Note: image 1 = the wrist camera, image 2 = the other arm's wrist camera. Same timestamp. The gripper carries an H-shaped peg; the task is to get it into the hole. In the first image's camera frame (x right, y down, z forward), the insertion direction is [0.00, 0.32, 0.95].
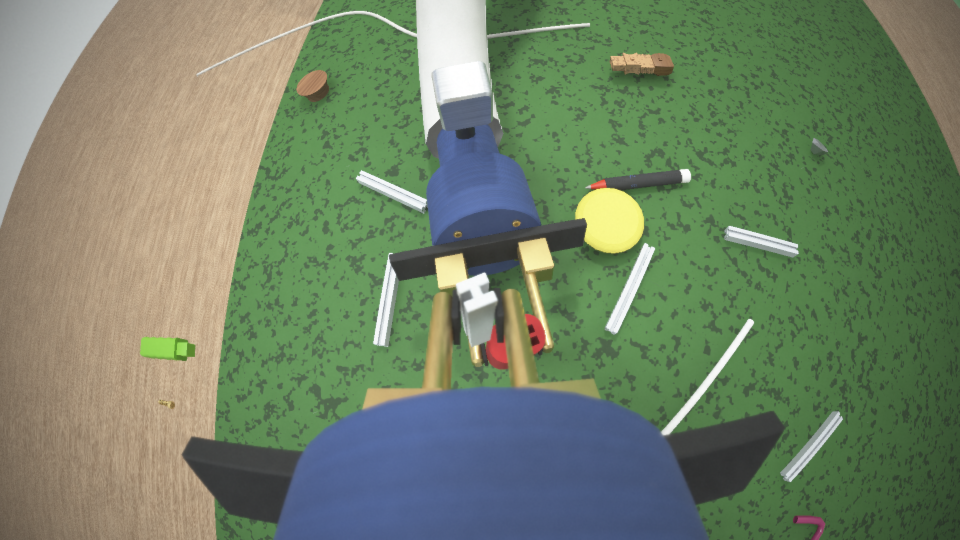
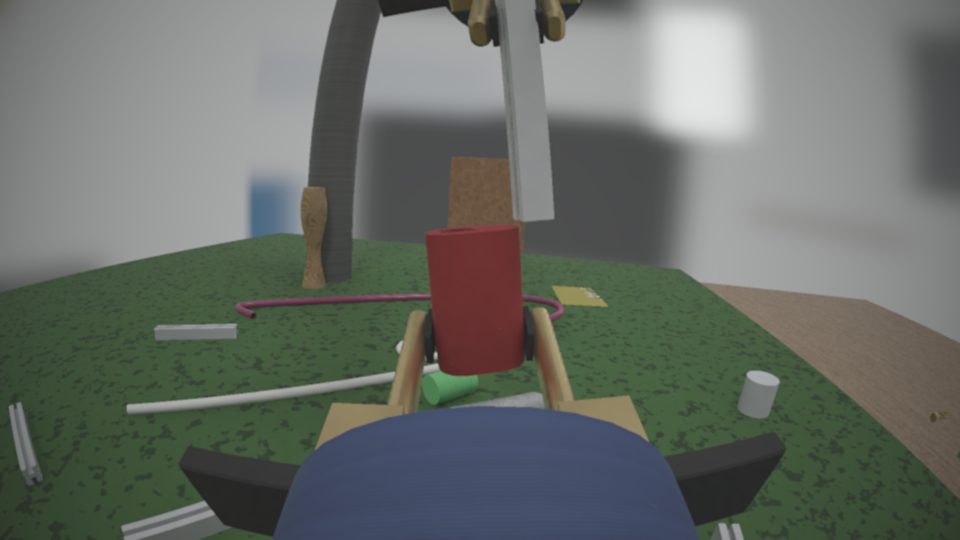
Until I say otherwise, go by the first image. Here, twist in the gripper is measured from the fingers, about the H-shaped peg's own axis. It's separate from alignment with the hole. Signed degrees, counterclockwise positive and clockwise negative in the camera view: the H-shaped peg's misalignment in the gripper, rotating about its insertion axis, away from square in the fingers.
20°
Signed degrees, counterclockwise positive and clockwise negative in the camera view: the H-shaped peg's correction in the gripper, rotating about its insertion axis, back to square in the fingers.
-20°
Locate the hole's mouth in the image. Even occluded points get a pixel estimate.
(526, 337)
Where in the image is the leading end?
(477, 334)
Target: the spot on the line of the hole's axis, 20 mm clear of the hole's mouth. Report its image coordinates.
(531, 329)
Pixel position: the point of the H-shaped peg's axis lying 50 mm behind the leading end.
(476, 309)
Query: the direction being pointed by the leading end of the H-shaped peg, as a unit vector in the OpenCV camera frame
[0.00, 0.33, 0.94]
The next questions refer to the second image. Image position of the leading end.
(533, 220)
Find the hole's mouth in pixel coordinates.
(456, 230)
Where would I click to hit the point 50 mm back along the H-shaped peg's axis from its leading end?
(519, 46)
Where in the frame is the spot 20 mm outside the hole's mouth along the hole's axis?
(451, 161)
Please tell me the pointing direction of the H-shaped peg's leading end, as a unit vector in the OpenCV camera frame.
[0.08, 0.98, 0.19]
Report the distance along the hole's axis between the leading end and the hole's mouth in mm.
2 mm
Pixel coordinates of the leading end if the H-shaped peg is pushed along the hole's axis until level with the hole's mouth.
(533, 226)
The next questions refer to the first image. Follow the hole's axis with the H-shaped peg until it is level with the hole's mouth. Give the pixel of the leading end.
(477, 335)
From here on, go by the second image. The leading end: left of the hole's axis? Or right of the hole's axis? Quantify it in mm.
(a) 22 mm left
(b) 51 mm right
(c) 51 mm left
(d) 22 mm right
d
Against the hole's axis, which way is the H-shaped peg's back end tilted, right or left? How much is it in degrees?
0°
